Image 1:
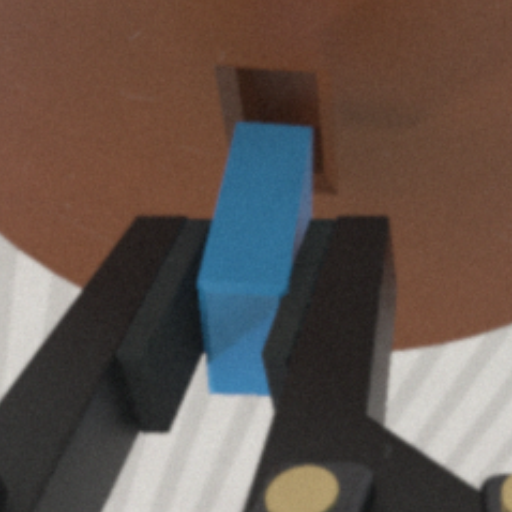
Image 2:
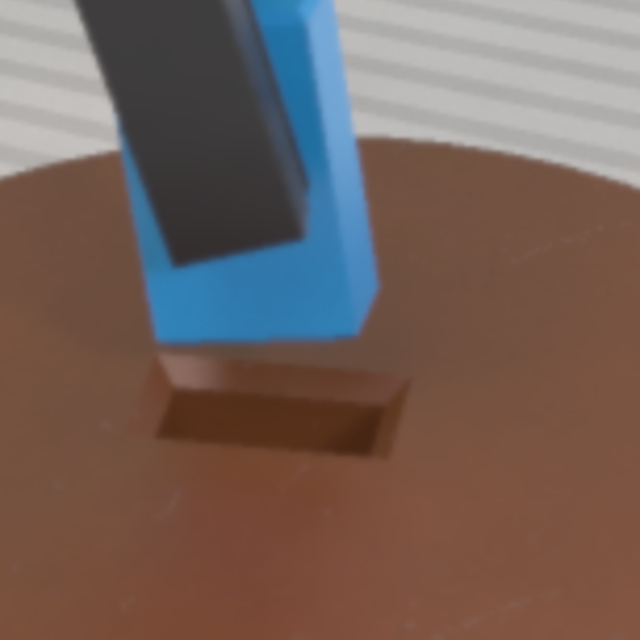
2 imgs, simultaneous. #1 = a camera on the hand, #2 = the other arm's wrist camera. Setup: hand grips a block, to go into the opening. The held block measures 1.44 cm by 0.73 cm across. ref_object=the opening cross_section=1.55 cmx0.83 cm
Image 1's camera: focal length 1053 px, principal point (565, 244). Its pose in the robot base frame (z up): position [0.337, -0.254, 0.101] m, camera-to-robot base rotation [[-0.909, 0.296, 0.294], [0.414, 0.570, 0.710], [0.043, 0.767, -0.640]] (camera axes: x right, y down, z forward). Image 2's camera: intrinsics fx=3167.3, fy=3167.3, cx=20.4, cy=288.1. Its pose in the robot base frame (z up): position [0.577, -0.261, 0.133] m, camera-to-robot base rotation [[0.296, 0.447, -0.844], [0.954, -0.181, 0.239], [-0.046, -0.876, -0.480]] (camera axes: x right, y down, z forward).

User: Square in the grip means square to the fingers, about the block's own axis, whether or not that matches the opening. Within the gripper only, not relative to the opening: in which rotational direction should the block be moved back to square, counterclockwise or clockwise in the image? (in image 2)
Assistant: Counterclockwise

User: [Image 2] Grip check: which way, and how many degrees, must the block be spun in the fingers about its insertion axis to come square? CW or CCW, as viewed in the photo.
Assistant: CCW 9°

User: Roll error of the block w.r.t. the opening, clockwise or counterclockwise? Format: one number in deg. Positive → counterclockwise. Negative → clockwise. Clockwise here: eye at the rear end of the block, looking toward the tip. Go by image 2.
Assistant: -3

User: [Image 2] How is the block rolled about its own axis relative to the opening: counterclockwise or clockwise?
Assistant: clockwise

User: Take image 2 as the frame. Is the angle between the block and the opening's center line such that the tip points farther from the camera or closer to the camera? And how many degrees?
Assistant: closer, 3°

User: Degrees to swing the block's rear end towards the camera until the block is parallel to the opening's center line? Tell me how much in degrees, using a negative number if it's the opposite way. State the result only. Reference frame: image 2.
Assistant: 3

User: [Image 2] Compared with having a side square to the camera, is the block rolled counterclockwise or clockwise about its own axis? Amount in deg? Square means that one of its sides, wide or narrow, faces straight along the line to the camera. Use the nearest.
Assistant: clockwise, 17°
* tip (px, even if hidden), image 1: (276, 177)
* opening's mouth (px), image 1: (280, 133)
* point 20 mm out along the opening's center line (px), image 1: (253, 277)
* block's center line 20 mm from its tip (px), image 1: (251, 311)
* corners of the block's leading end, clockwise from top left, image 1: (245, 124), (305, 128), (305, 225), (250, 222)
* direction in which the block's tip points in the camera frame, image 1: [-0.09, -0.66, 0.74]
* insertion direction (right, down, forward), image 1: [-0.04, -0.77, 0.64]
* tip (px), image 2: (269, 322)
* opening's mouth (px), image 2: (269, 404)
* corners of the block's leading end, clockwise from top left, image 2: (191, 306), (368, 300), (351, 339), (170, 345)
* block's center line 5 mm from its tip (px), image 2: (258, 258)
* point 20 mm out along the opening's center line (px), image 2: (266, 153)
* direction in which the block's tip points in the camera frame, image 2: [0.18, 0.89, 0.41]
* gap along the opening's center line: 6 mm
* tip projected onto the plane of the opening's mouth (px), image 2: (270, 401)
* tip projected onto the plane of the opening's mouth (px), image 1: (284, 134)

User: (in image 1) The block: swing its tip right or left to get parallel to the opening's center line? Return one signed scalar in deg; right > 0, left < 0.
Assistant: 0
